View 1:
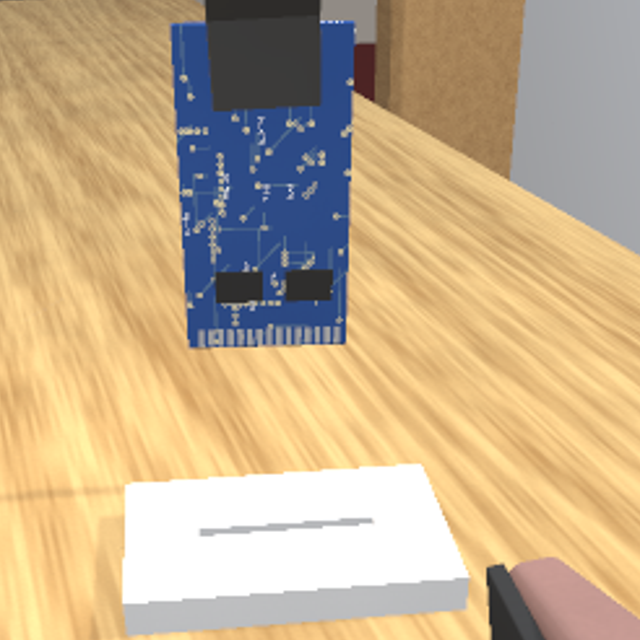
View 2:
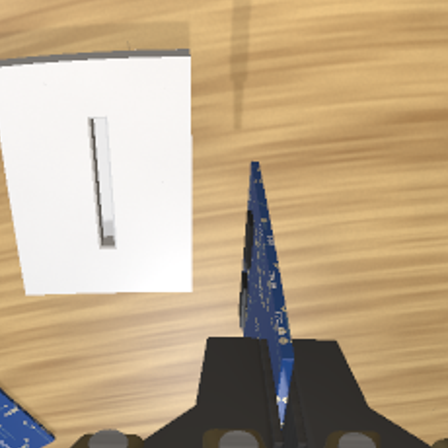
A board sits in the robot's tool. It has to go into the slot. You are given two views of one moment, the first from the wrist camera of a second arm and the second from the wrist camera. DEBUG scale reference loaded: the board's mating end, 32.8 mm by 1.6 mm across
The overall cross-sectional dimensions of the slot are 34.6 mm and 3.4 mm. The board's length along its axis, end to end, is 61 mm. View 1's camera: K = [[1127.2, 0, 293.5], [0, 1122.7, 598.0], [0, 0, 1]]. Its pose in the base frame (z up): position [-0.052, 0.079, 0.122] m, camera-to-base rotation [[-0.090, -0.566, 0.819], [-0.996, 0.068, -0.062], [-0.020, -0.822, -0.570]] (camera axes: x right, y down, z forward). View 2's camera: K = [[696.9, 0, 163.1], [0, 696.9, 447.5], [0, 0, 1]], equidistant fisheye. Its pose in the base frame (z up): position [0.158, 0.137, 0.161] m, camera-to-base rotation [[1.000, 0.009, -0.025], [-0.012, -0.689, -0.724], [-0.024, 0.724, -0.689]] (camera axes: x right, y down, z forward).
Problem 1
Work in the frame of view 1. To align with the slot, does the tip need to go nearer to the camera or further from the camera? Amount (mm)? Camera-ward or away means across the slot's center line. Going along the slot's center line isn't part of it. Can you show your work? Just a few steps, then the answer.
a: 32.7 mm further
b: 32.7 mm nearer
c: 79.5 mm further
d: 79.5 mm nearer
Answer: View 1: tip at (267, 345), slot at (286, 524)
View 2: tip at (249, 231), slot at (102, 185)
Let g be the gap along the axis, d the offset away from view 1's camera, and s the offset to the right in view 1
s ≈ -2.7 mm
In view 1 it looks 37.7 mm out along the axis: 0.86 g + 0.51 d = 37.7
In view 2 it looks 31.5 mm across the axis (right is positive): 0.98 d + 0.2 s = 31.5
Solving: g = 24.4 mm, d = 32.7 mm
Final answer: b
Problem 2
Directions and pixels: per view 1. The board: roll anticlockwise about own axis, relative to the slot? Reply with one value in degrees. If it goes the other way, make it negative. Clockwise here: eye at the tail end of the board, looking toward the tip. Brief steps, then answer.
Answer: Across its tip, its midline runs from (188, 347) to (345, 342)
Matched to the slot, that would run from (188, 348) to (345, 341)
So it's rolled about 2° clockwise
Final answer: -2
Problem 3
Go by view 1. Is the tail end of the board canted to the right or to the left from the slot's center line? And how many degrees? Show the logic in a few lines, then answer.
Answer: Tip at (267, 345)
30 mm back along its center line: (265, 198)
If it were straight, that would be at (262, 198)
The difference has a component of 3.2 px to the right
At about 5.16 px/mm, that's 3.2 / 5.16 = 0.6 mm
Its tail end leans asin(0.6 / 30) = 1° that way, so its tip points to the left
Final answer: right, 1°
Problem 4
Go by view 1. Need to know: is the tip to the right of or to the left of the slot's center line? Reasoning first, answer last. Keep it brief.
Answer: Tip at (267, 345), slot at (286, 524)
Gap along the axis ≈ 24.3 mm
Pushed straight in, it lands at (271, 449)
Its miss has a component of 13.1 px to the left
Scale that way ≈ 4.78 px/mm
Offset = 13.1 / 4.78 = 2.7 mm
Final answer: left
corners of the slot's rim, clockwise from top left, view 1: (198, 526), (371, 514), (374, 522), (199, 535)
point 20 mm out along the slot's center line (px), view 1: (284, 433)
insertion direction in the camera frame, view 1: [0.02, 0.82, 0.57]
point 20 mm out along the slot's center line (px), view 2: (93, 224)
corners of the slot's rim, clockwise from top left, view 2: (90, 119), (104, 118), (114, 247), (101, 247)
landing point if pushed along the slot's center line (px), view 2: (241, 183)
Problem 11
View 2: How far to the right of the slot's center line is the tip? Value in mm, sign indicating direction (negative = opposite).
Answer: 32.8
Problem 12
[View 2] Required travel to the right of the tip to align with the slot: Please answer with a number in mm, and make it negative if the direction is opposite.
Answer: -32.8
